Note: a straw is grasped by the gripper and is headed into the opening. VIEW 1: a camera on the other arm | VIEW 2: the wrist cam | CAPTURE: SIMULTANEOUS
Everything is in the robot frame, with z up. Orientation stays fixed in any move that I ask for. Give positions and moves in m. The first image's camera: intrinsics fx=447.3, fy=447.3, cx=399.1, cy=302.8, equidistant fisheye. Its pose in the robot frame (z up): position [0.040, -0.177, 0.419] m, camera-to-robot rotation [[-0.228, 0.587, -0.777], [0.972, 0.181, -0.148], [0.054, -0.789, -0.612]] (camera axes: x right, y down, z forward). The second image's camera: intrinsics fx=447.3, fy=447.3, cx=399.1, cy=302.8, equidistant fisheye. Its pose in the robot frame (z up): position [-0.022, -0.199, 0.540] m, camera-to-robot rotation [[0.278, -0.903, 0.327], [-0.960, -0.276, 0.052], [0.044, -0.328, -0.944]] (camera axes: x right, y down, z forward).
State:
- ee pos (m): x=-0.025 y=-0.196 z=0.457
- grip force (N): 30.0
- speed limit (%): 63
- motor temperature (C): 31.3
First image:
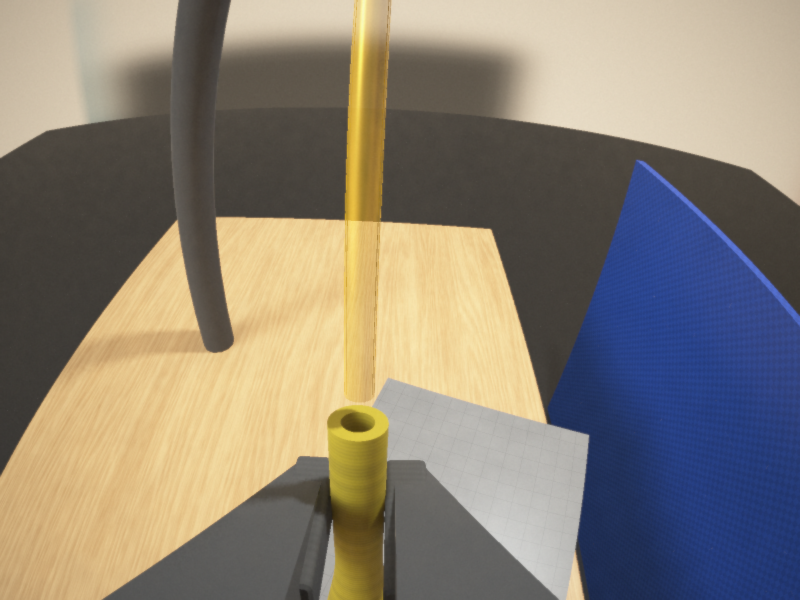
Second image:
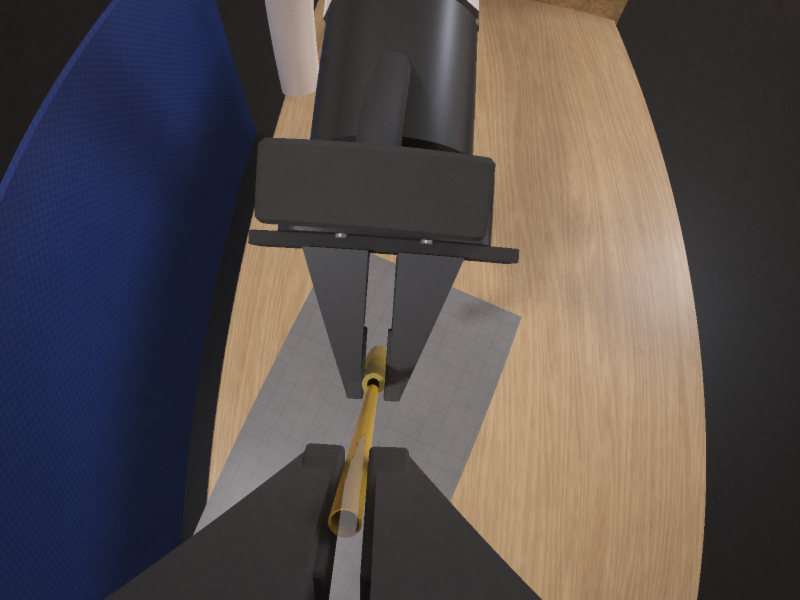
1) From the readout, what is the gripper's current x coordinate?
-0.025
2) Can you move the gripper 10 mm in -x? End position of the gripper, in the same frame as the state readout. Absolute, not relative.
x=-0.035 y=-0.196 z=0.457
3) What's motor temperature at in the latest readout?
31.3 C
